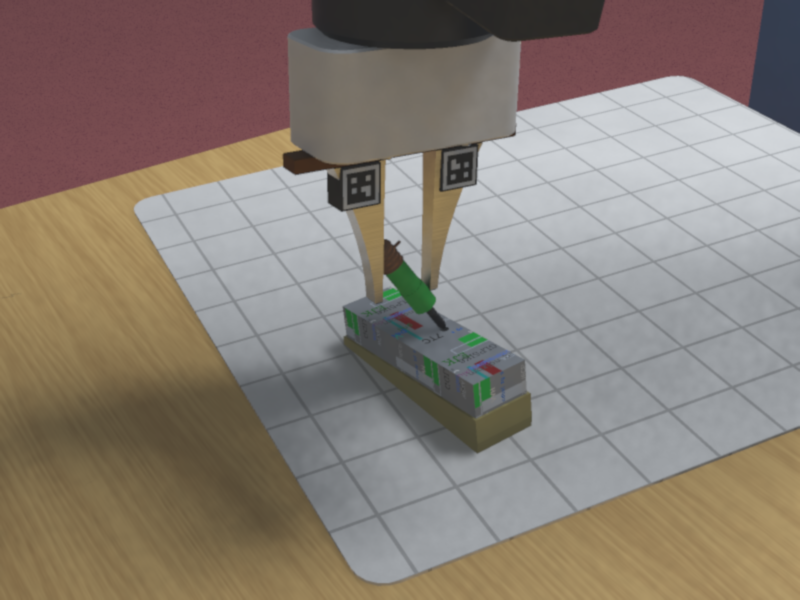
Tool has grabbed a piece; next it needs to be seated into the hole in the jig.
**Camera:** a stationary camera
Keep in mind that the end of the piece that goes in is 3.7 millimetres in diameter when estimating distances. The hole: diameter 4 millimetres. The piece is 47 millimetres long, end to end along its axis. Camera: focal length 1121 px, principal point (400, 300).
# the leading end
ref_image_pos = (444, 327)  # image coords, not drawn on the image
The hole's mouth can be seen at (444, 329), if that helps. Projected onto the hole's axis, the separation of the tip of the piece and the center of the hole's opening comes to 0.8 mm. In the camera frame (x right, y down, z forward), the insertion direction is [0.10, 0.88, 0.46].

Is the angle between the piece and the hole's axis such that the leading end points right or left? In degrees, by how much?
right, 29 deg

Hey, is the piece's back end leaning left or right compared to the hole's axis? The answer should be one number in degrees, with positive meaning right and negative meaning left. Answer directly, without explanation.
-29
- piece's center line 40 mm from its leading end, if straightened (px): (435, 238)

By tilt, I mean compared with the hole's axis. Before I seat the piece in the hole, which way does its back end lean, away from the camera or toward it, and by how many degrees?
Toward the camera, by 8 degrees.

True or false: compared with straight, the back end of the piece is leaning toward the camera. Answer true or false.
true
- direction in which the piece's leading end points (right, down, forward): [0.56, 0.66, 0.49]
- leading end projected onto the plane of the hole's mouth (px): (444, 329)
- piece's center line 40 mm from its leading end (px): (389, 260)
